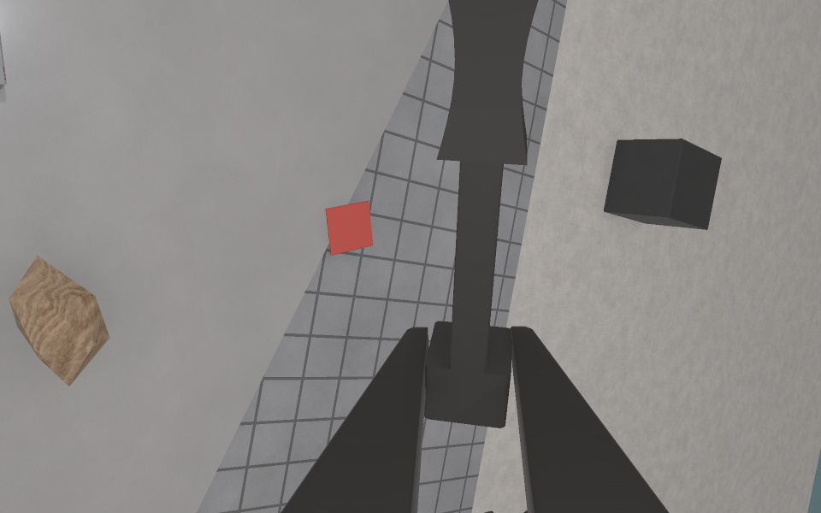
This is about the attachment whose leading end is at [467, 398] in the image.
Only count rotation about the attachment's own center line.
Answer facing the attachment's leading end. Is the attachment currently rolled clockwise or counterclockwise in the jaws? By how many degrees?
counterclockwise, 5 degrees
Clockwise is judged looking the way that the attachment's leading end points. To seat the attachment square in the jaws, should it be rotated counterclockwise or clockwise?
counterclockwise
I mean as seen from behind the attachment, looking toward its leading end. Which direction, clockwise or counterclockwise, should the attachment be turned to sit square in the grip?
counterclockwise
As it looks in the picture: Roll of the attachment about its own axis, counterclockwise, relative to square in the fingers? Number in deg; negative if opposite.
-5
